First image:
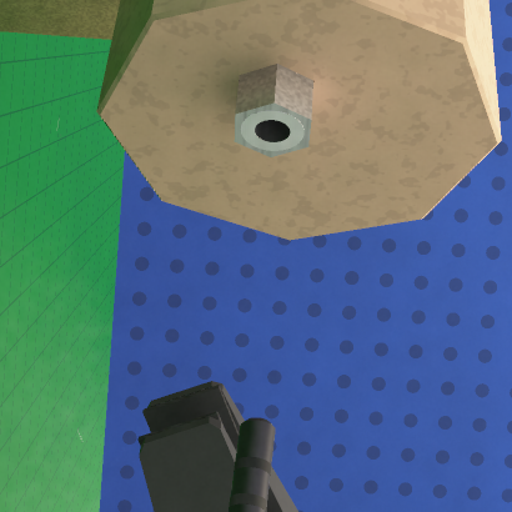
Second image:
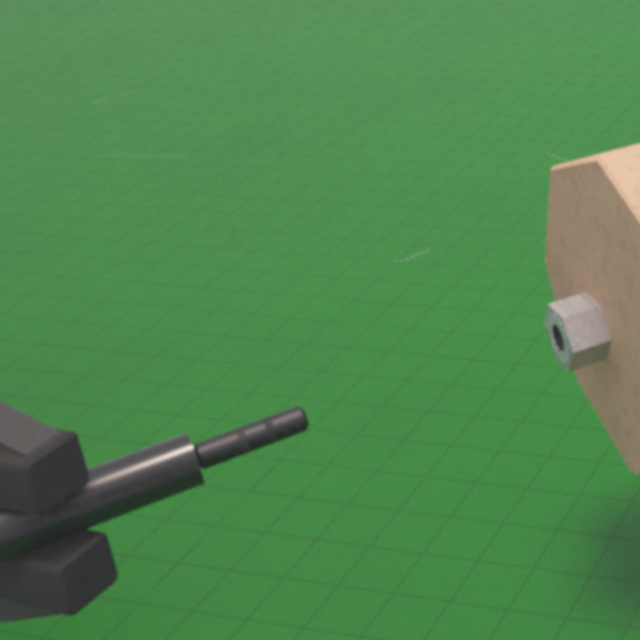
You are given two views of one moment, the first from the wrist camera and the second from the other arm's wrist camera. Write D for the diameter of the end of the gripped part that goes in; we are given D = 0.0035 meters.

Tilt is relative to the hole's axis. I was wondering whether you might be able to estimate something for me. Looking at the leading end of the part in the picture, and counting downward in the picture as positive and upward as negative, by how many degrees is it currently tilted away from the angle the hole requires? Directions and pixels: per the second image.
-3°

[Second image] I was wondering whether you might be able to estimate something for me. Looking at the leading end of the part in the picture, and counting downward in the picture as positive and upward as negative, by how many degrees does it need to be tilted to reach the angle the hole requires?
+3°

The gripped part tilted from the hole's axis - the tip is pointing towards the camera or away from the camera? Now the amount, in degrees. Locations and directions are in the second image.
Towards, 1 deg

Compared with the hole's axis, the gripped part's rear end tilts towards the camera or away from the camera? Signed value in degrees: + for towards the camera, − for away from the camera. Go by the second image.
-1

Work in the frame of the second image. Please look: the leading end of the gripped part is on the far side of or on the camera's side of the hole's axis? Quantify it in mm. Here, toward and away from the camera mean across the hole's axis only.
Camera's side, 0.9 mm

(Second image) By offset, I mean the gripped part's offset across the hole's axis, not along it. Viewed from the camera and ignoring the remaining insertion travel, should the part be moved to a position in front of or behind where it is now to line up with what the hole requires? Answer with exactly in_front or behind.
behind

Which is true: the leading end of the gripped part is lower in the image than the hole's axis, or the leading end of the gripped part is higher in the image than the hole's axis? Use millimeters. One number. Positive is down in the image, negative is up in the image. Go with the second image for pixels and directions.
-0.5
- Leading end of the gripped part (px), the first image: (258, 423)
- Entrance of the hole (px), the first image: (272, 130)
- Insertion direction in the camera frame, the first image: [0.03, -0.74, 0.67]
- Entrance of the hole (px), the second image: (558, 338)
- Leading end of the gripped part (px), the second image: (305, 416)
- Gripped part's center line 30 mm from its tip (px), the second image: (59, 509)
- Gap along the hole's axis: 36.3 mm
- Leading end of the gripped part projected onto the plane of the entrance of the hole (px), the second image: (559, 334)
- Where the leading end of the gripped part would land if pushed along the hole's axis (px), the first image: (279, 134)
